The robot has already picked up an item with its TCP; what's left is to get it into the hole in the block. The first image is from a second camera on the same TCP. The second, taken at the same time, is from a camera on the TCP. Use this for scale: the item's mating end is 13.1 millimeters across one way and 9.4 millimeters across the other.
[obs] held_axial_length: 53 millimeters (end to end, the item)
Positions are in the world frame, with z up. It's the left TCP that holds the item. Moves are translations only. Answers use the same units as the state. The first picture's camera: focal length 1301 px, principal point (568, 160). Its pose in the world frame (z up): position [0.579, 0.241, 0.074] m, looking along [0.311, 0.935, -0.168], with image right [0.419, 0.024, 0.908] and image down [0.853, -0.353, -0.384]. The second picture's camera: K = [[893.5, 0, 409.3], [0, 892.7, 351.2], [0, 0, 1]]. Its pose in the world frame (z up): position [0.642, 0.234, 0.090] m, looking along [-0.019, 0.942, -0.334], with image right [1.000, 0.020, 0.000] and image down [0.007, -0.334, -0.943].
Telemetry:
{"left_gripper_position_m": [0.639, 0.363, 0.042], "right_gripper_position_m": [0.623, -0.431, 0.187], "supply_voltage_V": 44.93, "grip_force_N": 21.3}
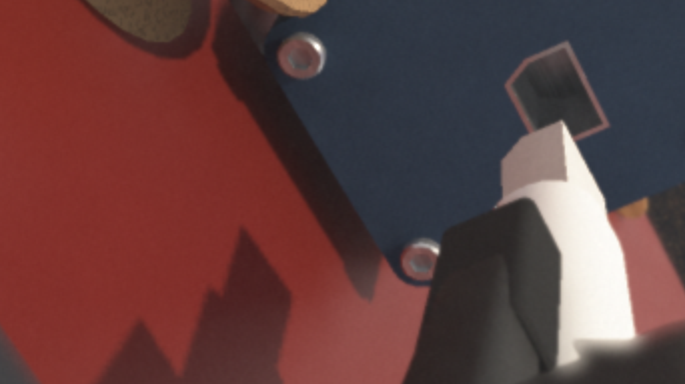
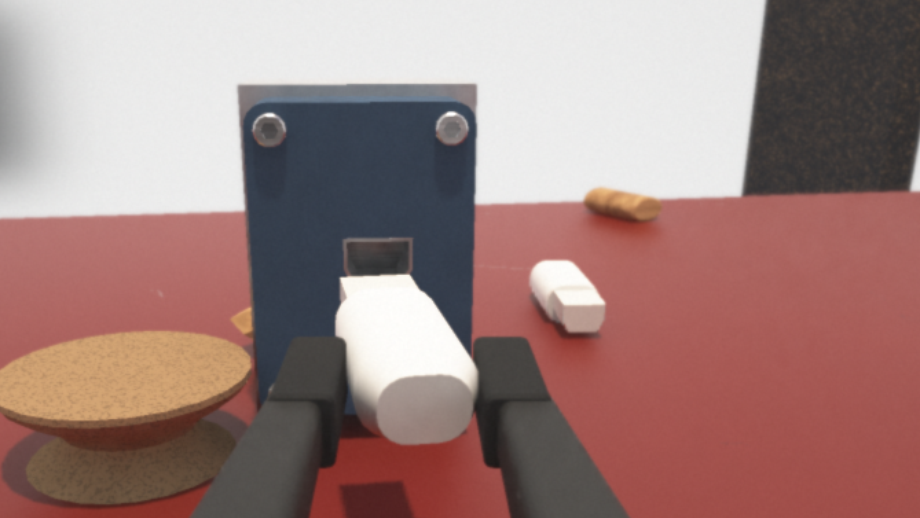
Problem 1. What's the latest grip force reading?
21.3 N

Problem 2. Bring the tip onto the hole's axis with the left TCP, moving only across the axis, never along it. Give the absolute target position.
[0.641, 0.363, 0.042]

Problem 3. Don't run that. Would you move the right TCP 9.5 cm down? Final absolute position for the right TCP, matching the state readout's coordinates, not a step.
[0.623, -0.431, 0.092]
